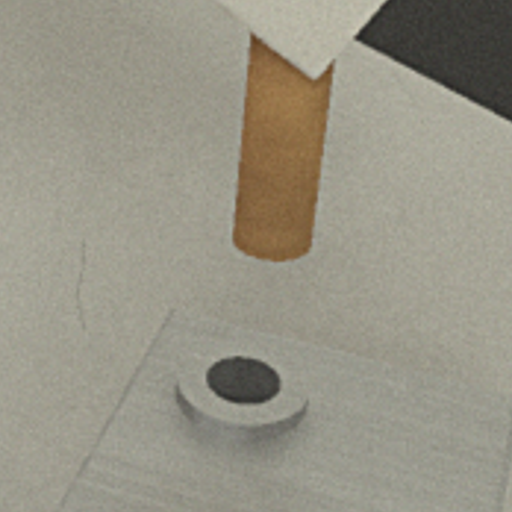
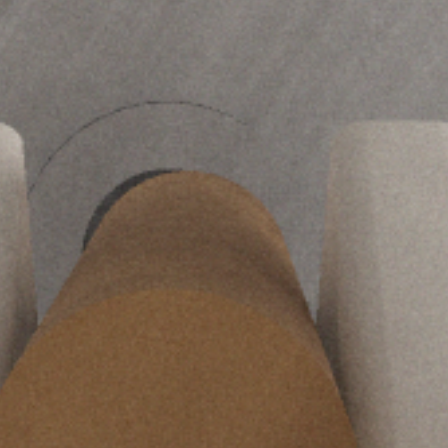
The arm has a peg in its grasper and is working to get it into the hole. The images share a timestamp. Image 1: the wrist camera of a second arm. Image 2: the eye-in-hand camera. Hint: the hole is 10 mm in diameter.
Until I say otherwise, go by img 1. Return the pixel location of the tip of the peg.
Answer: (271, 241)
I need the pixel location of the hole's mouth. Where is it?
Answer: (243, 380)
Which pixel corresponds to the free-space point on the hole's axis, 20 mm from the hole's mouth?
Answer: (260, 255)
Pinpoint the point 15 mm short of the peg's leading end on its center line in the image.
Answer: (283, 130)
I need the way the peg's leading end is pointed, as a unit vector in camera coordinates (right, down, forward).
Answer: [-0.06, 0.85, 0.53]
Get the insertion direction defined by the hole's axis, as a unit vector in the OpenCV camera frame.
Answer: [-0.08, 0.81, 0.58]
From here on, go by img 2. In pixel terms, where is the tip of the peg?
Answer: (188, 274)
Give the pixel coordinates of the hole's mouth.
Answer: (167, 255)
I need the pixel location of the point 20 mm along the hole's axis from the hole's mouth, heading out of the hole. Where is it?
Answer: (187, 295)
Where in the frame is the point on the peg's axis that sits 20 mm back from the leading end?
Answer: (183, 330)
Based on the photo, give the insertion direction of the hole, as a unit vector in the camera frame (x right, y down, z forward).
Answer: [-0.05, 0.15, 0.99]
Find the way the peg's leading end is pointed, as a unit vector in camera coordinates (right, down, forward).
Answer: [0.02, 0.15, 0.99]
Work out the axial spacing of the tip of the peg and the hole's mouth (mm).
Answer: 21.9
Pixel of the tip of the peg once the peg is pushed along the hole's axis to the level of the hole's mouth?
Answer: (167, 234)
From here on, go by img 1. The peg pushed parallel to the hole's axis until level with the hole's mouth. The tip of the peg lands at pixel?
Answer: (252, 379)
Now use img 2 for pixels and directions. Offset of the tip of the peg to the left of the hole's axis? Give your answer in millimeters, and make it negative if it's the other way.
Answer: 0.0
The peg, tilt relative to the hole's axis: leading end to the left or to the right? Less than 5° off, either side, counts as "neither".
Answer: neither
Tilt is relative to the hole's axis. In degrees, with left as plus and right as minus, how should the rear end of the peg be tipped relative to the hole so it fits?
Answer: -3.9°
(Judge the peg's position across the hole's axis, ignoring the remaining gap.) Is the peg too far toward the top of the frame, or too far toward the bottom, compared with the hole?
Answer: Too far toward the top
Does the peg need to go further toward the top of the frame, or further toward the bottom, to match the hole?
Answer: Further toward the bottom
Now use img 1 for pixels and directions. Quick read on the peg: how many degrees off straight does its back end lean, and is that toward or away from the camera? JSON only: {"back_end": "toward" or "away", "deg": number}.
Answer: {"back_end": "away", "deg": 3.5}
